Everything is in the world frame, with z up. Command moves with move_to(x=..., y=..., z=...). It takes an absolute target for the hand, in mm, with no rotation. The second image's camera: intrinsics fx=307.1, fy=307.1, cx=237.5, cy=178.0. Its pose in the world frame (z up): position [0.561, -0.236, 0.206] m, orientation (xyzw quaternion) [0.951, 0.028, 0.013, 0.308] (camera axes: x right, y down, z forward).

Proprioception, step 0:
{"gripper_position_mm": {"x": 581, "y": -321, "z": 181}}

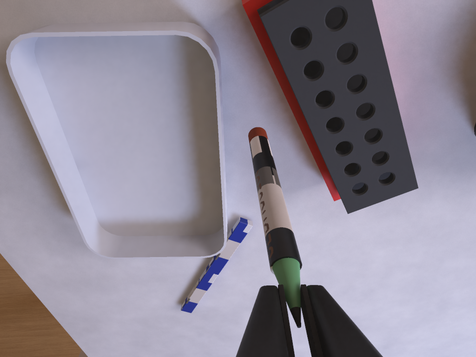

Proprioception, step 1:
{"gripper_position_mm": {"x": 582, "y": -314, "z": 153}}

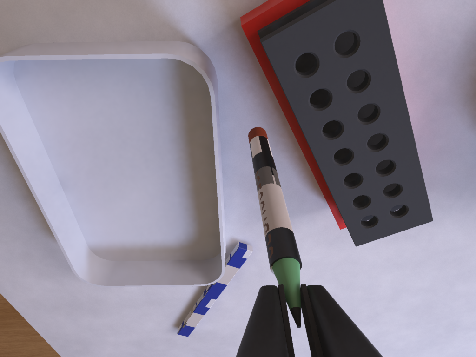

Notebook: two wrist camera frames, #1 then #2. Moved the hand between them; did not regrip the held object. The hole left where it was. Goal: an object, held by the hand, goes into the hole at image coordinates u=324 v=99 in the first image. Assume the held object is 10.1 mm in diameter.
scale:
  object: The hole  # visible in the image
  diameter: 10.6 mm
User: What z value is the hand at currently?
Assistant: 153
